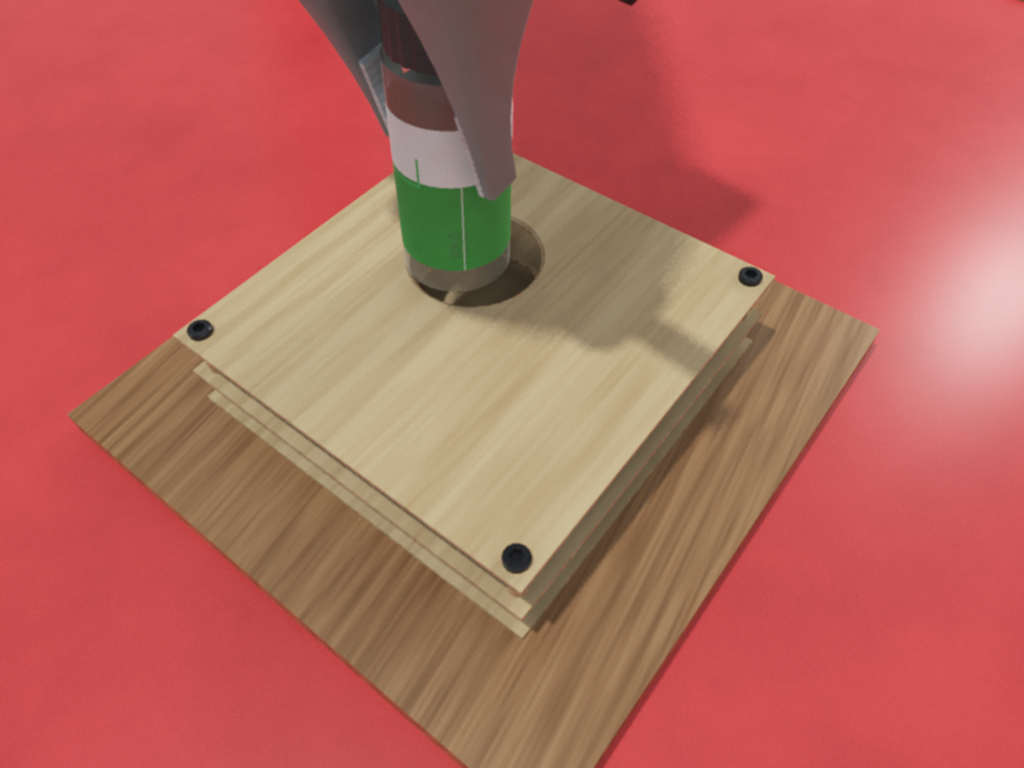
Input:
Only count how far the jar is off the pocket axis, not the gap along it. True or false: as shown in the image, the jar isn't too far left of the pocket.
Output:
False

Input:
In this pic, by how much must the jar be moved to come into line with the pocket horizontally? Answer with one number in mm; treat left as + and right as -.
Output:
-5.4 mm

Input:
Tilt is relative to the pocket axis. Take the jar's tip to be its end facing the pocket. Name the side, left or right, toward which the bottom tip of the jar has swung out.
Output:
left

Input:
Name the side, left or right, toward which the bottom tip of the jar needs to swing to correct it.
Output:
right

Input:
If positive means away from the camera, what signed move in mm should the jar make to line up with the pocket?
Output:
+4.7 mm

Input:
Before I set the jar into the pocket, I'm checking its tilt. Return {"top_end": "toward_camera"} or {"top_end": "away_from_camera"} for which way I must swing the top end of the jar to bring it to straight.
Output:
{"top_end": "toward_camera"}

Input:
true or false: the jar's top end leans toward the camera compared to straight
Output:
false

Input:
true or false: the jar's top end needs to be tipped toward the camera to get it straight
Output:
true
